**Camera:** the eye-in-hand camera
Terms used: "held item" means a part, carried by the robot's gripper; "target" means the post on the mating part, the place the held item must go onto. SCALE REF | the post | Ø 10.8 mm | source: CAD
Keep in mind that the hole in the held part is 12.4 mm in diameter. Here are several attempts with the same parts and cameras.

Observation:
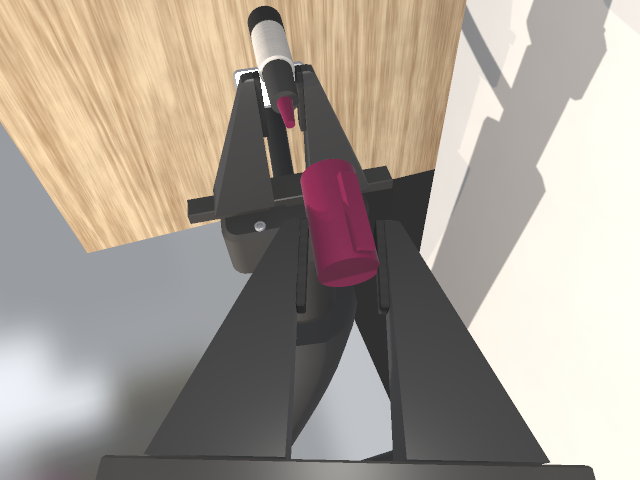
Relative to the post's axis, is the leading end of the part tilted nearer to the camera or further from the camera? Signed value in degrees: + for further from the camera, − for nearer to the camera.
1
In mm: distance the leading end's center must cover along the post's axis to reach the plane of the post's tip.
25.5 mm

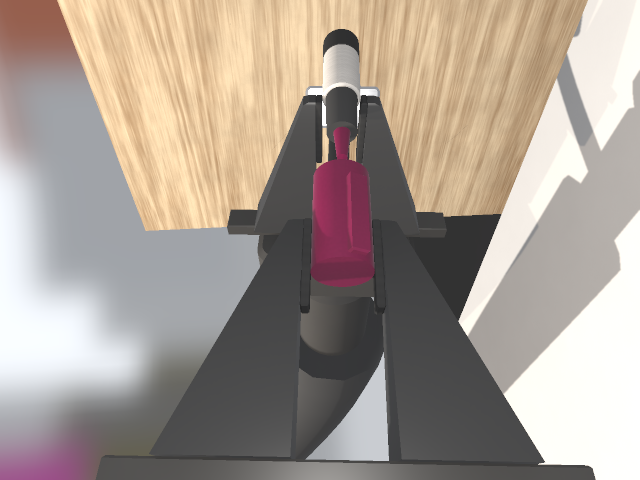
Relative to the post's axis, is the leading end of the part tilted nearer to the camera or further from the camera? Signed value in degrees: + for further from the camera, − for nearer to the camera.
0
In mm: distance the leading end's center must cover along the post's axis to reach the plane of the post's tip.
7.6 mm

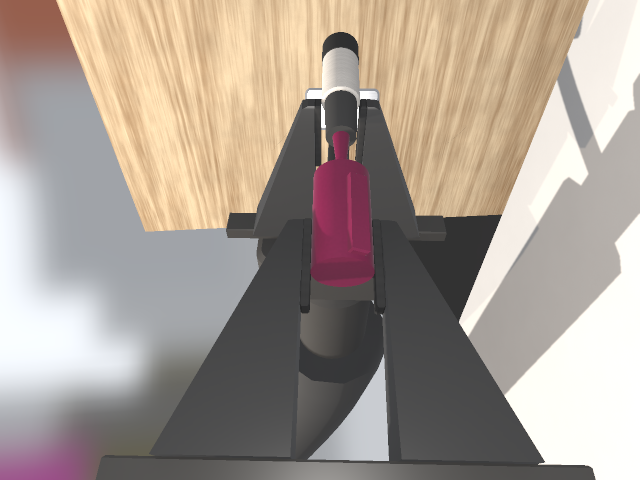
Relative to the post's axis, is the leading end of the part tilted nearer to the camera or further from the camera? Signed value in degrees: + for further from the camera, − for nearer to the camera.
0
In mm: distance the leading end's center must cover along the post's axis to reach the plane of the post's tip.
5.9 mm

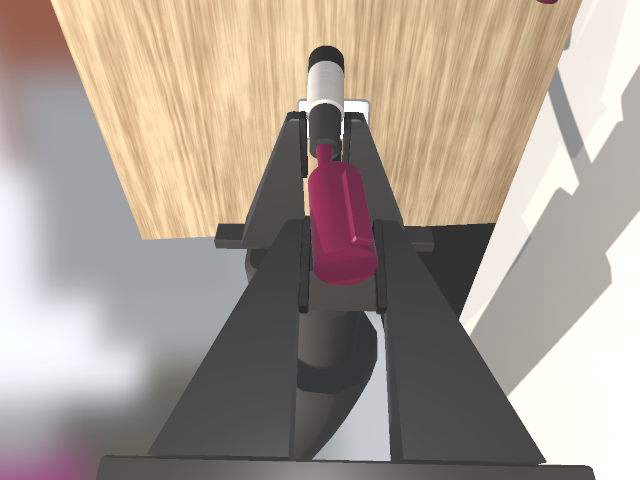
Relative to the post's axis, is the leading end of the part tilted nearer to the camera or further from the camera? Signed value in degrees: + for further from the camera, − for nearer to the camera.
7
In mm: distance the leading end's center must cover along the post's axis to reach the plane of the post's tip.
2.9 mm

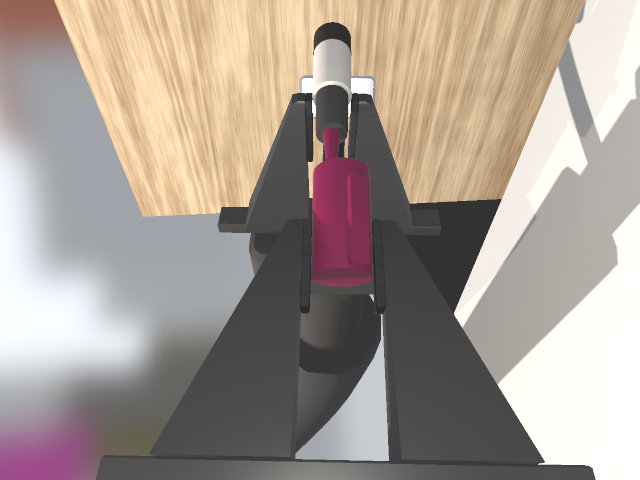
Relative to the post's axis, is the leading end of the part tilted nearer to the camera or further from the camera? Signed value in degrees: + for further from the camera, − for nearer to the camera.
-7
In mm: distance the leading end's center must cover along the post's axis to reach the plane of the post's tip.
4.5 mm

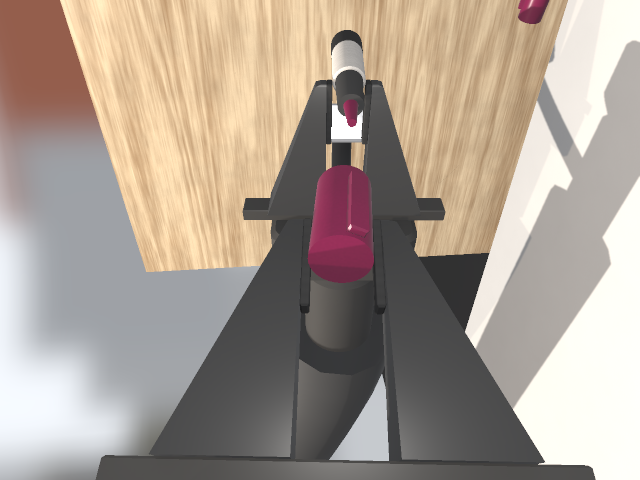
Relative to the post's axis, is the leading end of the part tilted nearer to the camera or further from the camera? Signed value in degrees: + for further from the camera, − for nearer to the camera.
10
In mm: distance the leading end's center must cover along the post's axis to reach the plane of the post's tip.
31.0 mm

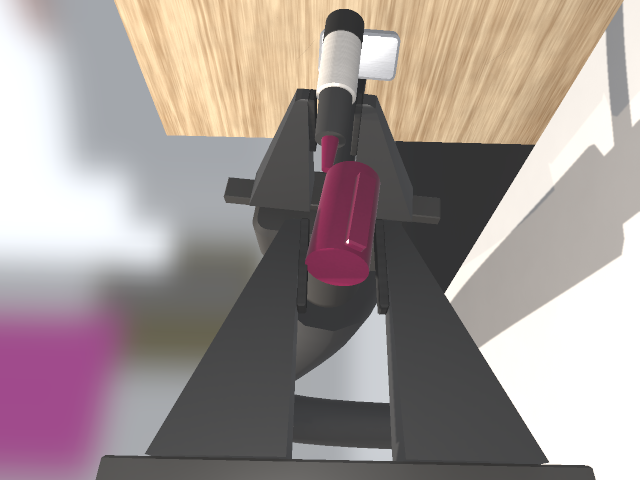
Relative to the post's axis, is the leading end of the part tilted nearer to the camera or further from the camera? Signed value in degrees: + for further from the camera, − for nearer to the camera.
19
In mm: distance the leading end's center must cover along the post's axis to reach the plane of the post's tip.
2.8 mm

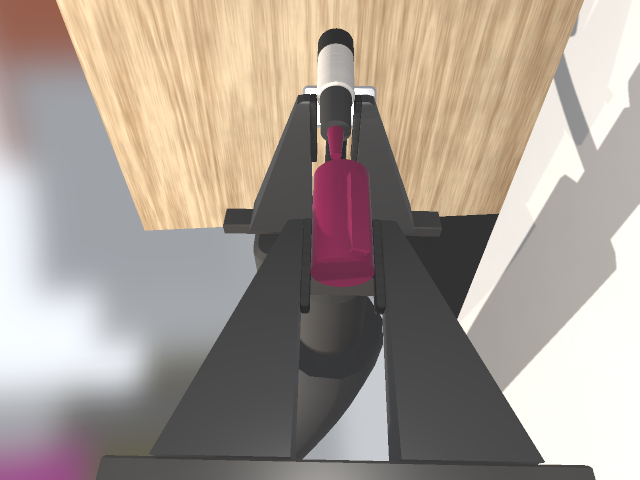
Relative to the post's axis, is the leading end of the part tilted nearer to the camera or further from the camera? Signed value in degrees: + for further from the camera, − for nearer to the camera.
0
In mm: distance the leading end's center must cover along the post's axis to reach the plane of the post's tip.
8.3 mm
